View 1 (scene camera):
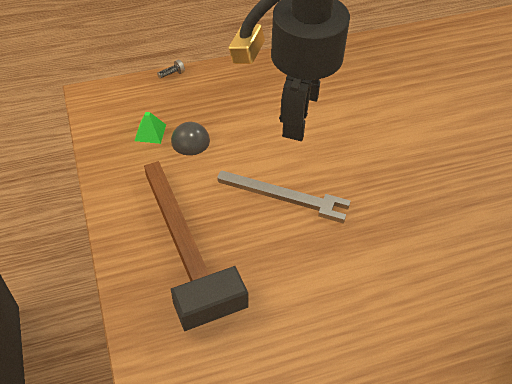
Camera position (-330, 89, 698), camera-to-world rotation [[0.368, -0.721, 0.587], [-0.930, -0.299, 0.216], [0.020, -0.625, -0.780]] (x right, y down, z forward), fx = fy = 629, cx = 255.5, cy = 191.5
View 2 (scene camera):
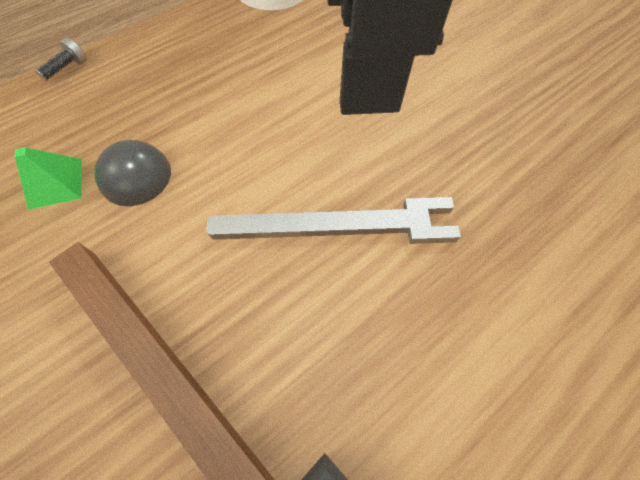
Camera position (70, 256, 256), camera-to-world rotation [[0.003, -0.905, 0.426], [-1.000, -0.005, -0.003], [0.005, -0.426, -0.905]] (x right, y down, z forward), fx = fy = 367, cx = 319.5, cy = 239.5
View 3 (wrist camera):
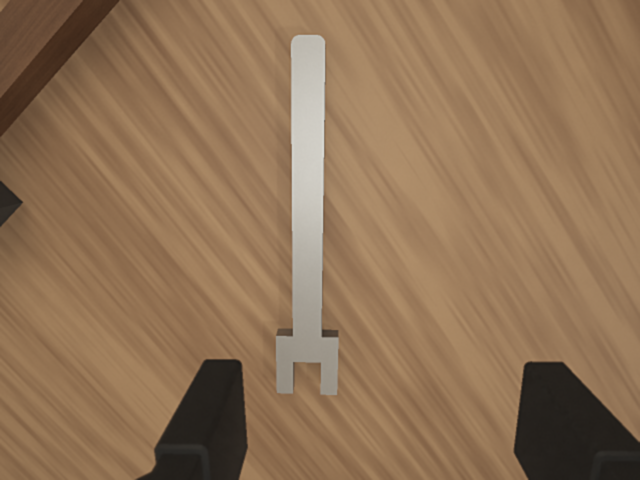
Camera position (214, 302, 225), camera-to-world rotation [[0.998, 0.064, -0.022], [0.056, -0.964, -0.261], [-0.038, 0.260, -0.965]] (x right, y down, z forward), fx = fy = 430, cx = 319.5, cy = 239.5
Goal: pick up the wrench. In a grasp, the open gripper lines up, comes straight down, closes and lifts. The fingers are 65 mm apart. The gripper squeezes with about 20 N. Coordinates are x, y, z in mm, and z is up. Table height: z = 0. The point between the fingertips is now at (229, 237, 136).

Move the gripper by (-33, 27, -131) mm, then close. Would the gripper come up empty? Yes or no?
No

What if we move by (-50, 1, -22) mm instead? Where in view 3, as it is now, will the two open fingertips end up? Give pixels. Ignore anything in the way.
(92, 342) and (313, 344)

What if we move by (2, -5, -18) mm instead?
(265, 379) and (495, 381)

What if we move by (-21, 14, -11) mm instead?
(172, 327) and (425, 328)

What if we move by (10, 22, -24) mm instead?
(300, 287) and (533, 287)

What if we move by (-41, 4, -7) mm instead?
(91, 364) and (344, 366)

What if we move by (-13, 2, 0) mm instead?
(190, 396) and (461, 399)

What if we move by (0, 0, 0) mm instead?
(245, 407) and (517, 410)
